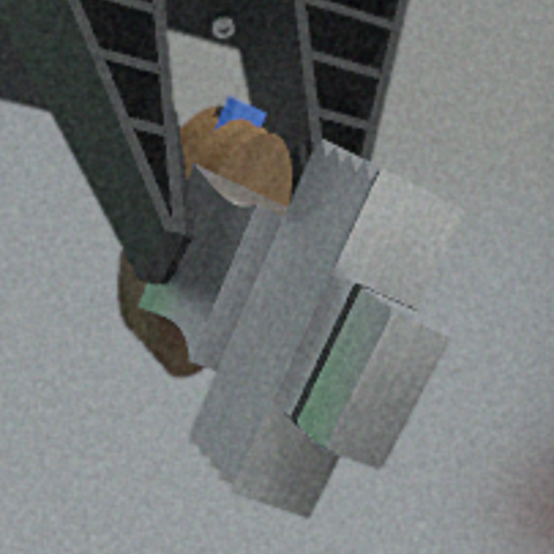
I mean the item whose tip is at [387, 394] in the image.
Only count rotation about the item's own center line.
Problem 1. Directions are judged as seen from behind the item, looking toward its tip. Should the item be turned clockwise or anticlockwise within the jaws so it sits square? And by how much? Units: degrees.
9 degrees clockwise
